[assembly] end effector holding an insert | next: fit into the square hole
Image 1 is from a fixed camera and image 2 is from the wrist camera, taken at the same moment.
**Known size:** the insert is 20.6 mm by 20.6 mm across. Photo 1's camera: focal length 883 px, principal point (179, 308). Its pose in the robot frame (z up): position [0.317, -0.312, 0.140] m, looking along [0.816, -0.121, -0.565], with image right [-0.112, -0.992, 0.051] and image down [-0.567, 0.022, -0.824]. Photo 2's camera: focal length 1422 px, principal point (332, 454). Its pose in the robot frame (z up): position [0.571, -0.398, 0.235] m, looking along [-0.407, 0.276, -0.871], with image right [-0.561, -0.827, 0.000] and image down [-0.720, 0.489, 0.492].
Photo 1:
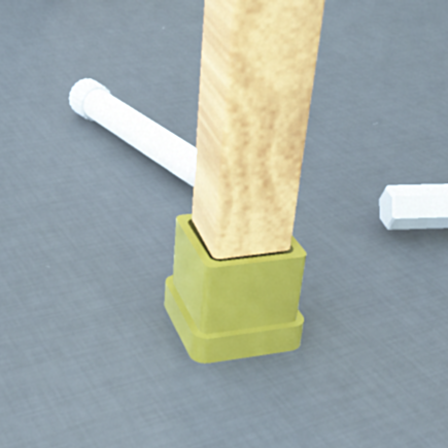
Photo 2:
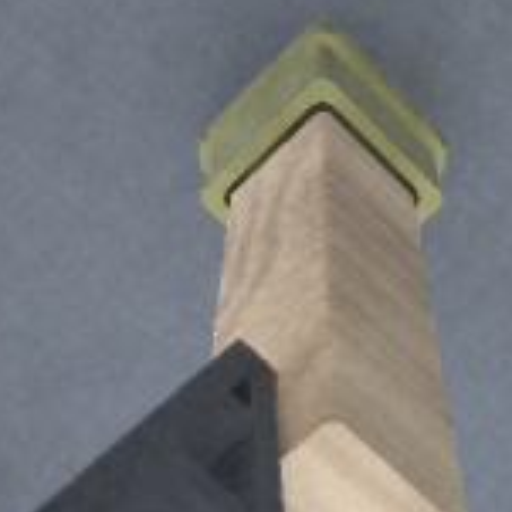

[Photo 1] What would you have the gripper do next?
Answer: Tilt the insert's back end 3° away from the camera, pivoting on its tip. Then push it straight in.

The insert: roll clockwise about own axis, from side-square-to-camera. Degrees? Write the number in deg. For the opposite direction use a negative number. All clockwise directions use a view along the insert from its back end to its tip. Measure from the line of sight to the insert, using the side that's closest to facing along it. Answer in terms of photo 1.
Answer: -22
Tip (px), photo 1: (240, 232)
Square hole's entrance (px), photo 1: (239, 235)
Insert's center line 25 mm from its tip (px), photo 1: (248, 144)
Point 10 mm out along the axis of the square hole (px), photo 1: (243, 200)
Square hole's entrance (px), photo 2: (322, 199)
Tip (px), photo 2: (322, 200)
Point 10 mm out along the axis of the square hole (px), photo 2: (321, 222)
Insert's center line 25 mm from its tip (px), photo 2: (323, 270)
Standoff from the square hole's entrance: 0.8 mm
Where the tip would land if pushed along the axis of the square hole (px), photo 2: (322, 199)
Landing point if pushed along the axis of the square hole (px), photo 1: (239, 235)
